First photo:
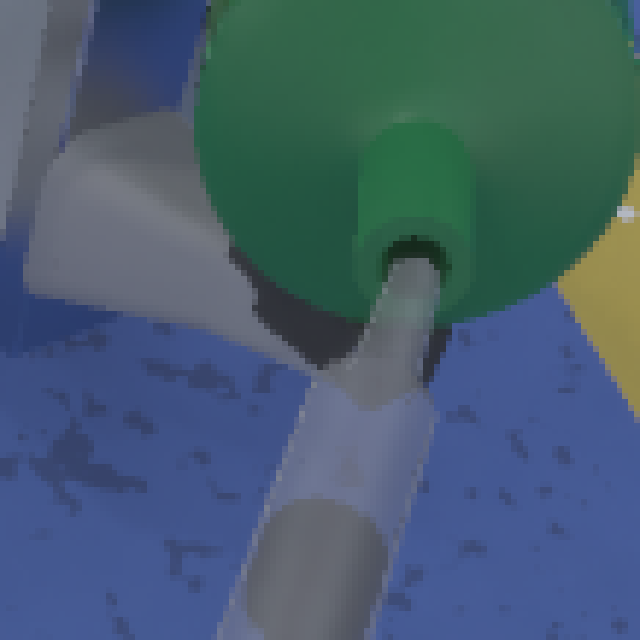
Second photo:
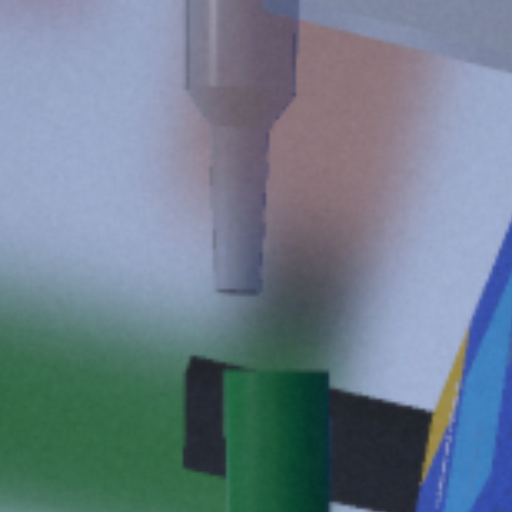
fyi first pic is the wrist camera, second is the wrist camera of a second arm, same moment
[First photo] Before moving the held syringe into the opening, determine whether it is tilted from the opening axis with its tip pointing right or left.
Right
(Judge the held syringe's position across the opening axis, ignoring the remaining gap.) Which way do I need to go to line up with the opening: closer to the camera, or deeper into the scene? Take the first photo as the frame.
Deeper into the scene.
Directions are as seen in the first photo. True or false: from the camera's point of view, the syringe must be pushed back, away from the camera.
True
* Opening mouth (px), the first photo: (414, 268)
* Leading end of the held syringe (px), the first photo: (415, 280)
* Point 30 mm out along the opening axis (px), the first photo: (410, 497)
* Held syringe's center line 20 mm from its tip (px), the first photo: (364, 431)
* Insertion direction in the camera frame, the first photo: [0.06, -0.74, 0.67]
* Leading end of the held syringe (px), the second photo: (237, 292)
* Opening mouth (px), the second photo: (276, 371)
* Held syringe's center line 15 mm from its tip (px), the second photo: (239, 120)
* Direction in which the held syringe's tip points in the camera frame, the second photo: [-0.05, 0.96, 0.28]
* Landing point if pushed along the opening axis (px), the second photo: (238, 371)
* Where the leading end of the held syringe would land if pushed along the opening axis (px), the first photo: (416, 230)
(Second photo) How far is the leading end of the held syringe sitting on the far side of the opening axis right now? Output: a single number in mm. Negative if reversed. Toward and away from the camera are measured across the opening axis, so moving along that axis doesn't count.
-1
